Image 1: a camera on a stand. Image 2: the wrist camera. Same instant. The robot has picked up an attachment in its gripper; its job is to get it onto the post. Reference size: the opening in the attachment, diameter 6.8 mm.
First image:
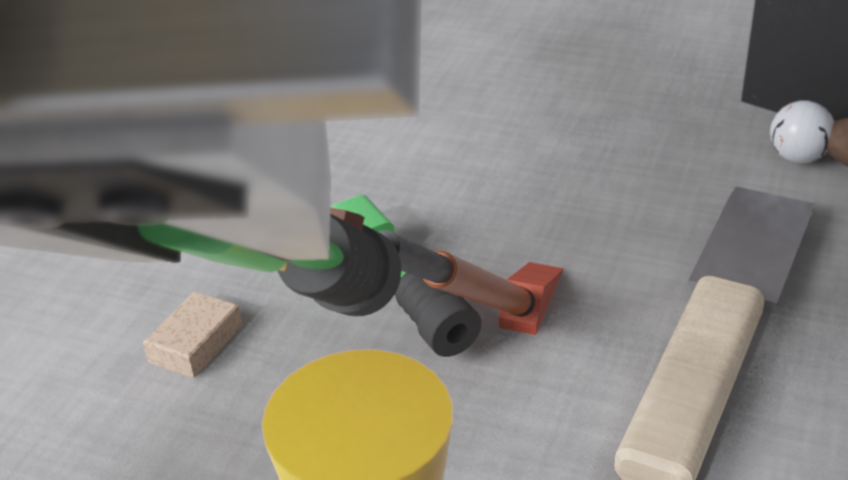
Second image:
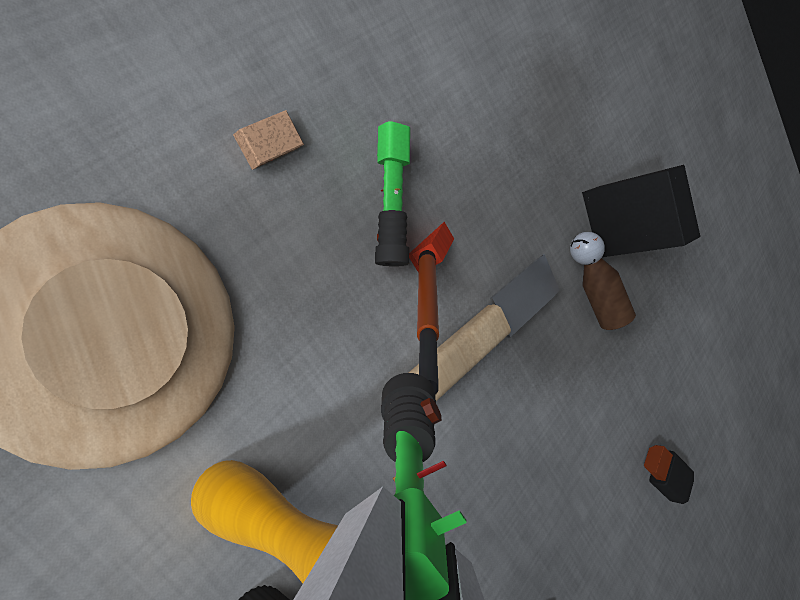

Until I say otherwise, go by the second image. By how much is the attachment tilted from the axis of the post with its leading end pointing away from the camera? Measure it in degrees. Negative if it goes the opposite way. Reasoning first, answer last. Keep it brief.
Leading end at [408, 395]
50 mm back along its center line: [410, 513]
If it were straight, that would be at [402, 512]
The difference has a component of 0.9 px further from the camera
At about 3.37 px/mm, that's 0.9 / 3.37 = 0.3 mm
Its rear end leans asin(0.3 / 50) = 0° that way
Final answer: 0
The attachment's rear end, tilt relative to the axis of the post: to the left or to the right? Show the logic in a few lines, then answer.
Leading end at [408, 395]
50 mm back along its center line: [410, 513]
If it were straight, that would be at [402, 512]
The difference has a component of 7.8 px to the right
At about 4.33 px/mm, that's 7.8 / 4.33 = 1.8 mm
Its rear end leans asin(1.8 / 50) = 2° that way, so its leading end points to the left
Final answer: right
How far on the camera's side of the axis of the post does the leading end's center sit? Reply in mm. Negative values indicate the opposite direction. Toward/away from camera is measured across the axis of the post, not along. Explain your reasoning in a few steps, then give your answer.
The second image: leading end at [408, 395], post at [428, 388]
The first image: leading end at [359, 272], post at [384, 247]
Let g be the gap along the axis, d the offset away from the second image's camera, and s the offset to the right in the second image
s ≈ -6.2 mm
In the second image it looks 2.1 mm out along the axis: 0.52 g + 0.85 d + 0.03 s = 2.1
In the first image it looks 2.6 mm out along the axis: 0.34 g - 0.88 d - 0.33 s = 2.6
Solving: g = 3.3 mm, d = 0.7 mm
Final answer: -0.7
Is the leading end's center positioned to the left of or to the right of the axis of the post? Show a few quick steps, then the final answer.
Leading end at [408, 395], post at [428, 388]
Gap along the axis ≈ 3.2 mm
Pushed straight on, it lands at [408, 389]
Its miss has a component of 19.7 px to the left
Scale that way ≈ 3.17 px/mm
Offset = 19.7 / 3.17 = 6.2 mm
Final answer: left
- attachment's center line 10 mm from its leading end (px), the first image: [341, 264]
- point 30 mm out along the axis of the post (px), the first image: [325, 223]
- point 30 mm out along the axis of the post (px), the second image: [429, 448]
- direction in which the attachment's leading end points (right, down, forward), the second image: [0.00, -0.39, 0.92]
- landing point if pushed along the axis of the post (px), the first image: [364, 274]
